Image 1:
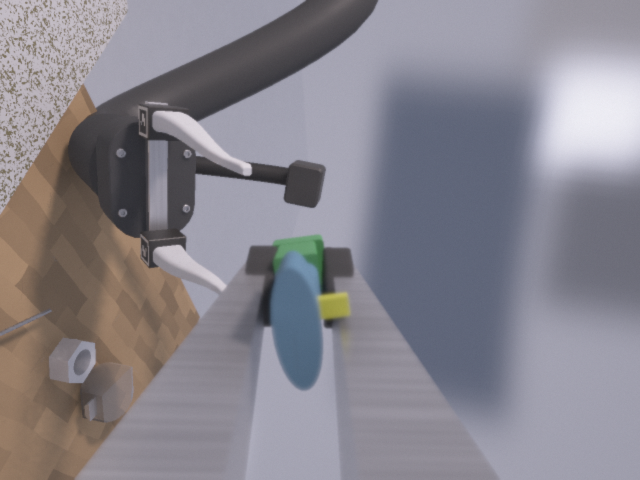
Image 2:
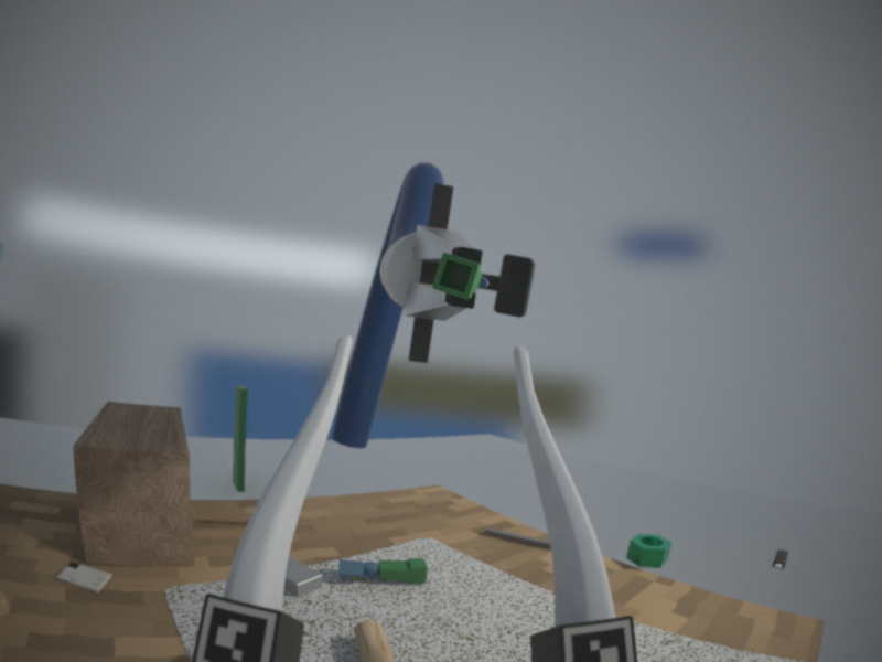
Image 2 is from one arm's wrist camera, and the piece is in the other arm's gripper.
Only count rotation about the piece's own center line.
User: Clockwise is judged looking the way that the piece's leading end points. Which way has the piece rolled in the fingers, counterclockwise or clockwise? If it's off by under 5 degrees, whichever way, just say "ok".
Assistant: counterclockwise
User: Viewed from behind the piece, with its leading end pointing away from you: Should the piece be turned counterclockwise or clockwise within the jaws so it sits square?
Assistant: clockwise
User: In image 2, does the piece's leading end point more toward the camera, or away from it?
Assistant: toward
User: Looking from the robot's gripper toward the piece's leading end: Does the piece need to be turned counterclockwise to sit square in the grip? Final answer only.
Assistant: no
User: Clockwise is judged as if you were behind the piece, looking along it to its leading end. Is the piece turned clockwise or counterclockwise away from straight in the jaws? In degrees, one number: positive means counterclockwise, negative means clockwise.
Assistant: 9
